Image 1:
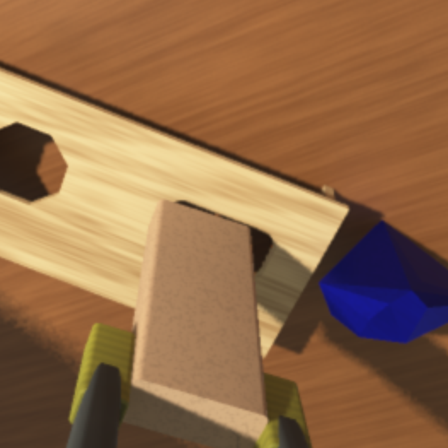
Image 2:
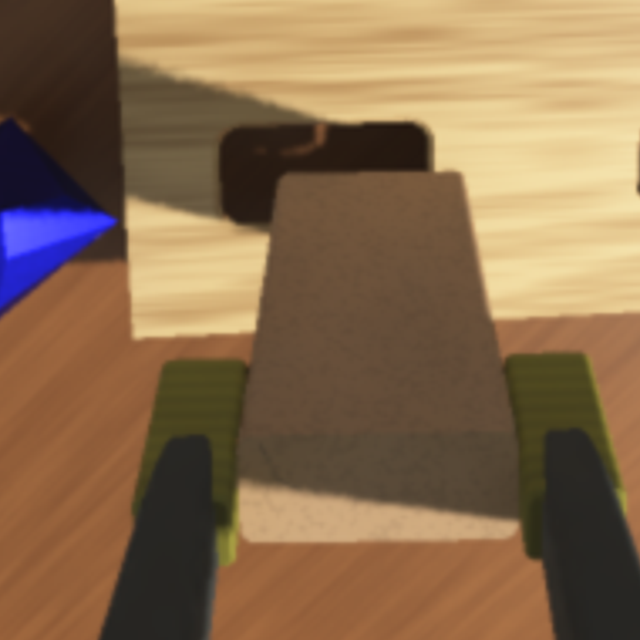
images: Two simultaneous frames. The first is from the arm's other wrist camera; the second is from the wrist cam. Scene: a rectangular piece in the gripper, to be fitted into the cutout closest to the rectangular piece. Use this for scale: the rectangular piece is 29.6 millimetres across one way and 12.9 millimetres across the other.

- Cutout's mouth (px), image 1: (216, 240)
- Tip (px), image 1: (198, 229)
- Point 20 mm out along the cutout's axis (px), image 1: (211, 277)
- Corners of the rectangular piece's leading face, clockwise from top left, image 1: (159, 197), (252, 227), (236, 260), (146, 231)
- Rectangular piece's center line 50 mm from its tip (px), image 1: (195, 345)
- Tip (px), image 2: (372, 210)
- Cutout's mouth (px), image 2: (324, 175)
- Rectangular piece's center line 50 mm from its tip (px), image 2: (375, 378)
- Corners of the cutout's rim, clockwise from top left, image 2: (217, 130), (429, 121), (428, 220), (221, 229)
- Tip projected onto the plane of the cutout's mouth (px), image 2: (369, 198)
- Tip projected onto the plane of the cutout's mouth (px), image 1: (200, 221)
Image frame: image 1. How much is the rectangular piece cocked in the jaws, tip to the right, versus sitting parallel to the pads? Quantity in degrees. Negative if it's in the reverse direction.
0
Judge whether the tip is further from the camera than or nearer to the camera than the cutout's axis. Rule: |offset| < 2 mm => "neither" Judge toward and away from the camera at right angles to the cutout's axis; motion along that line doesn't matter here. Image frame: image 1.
Nearer
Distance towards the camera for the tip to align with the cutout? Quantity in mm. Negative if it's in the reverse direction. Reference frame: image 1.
-5.7
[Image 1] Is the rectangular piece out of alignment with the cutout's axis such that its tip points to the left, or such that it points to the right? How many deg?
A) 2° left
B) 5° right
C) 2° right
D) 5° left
D
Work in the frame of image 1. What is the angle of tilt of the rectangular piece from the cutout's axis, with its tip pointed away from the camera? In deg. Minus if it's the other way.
-1
